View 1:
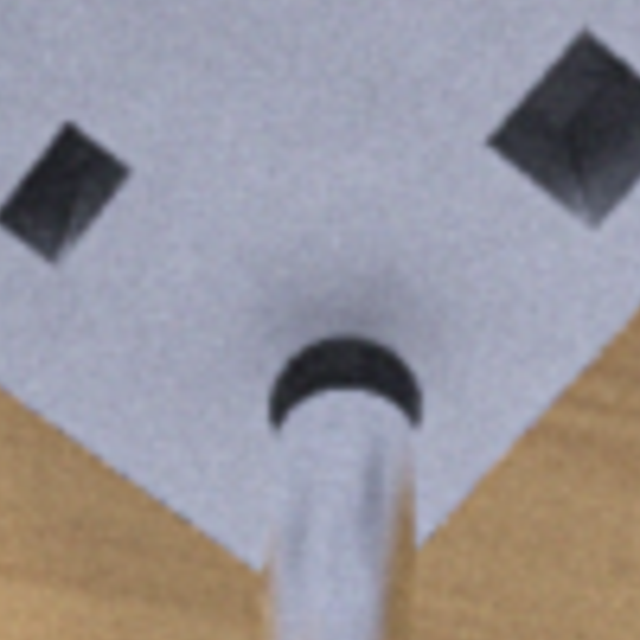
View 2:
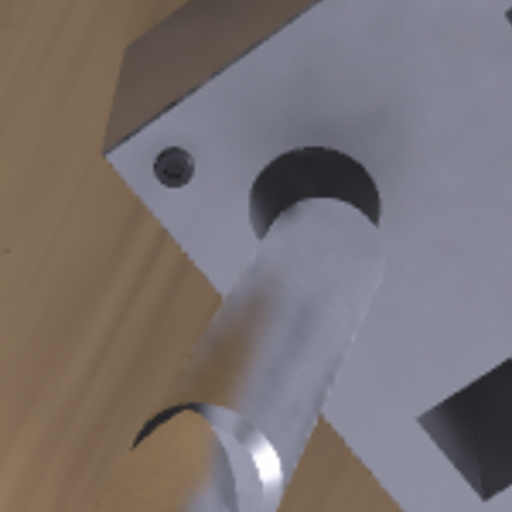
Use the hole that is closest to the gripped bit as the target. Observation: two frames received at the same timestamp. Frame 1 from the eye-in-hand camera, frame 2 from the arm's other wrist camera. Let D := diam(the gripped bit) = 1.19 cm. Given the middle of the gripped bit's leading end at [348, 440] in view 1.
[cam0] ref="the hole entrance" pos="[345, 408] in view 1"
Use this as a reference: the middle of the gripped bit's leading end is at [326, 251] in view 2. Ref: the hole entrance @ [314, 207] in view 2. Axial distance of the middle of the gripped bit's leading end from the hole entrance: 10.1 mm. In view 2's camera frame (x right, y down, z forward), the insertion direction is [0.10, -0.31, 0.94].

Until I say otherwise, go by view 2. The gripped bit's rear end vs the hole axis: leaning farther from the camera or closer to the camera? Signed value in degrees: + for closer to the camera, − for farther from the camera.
6
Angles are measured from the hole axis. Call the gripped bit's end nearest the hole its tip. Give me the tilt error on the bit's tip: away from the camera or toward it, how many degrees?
Away from the camera, 6°
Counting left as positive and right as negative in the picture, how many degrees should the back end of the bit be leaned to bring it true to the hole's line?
-10°
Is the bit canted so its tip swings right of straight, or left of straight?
Right
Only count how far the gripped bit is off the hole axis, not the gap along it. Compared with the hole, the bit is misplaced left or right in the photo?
Right
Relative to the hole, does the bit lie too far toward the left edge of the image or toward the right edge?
It lies too far toward the right edge.
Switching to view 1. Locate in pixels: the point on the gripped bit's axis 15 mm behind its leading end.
[340, 548]
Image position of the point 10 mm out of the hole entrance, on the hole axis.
[347, 454]
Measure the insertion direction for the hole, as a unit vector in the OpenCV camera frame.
[0.02, -0.47, 0.88]
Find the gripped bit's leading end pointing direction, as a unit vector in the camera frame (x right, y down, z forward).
[0.07, -0.64, 0.77]
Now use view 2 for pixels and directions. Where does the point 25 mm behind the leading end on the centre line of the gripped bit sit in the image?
[278, 340]
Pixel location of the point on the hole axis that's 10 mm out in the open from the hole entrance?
[314, 247]
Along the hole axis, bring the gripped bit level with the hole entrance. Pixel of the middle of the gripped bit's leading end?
[325, 211]
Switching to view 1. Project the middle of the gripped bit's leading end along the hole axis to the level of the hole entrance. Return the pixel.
[346, 395]
